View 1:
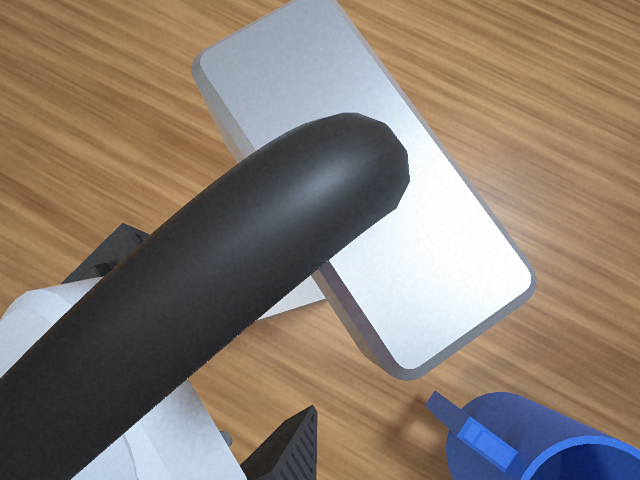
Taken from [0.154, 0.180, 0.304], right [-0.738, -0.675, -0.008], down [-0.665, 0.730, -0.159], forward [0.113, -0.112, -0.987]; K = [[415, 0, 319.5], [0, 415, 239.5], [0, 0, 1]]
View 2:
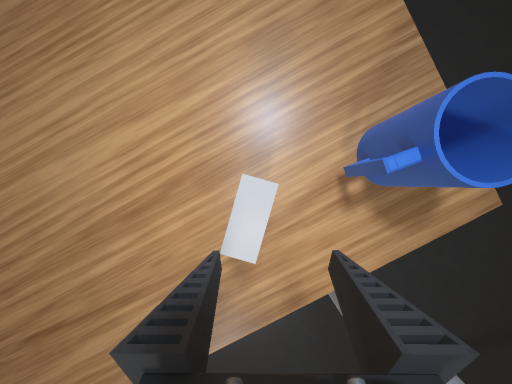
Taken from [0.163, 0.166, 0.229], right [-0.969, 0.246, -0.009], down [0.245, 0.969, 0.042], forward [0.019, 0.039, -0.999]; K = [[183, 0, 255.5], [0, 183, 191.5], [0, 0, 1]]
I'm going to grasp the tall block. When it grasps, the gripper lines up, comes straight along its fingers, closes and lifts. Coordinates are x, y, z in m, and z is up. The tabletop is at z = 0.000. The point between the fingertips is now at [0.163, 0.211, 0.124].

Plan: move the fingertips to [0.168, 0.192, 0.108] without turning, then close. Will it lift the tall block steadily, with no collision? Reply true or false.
true
